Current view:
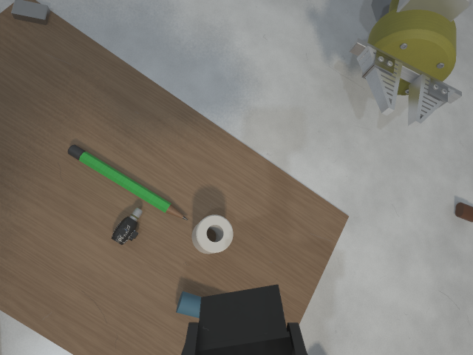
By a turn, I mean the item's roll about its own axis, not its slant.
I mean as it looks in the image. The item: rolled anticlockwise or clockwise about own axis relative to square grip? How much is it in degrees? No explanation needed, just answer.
13.1° anticlockwise
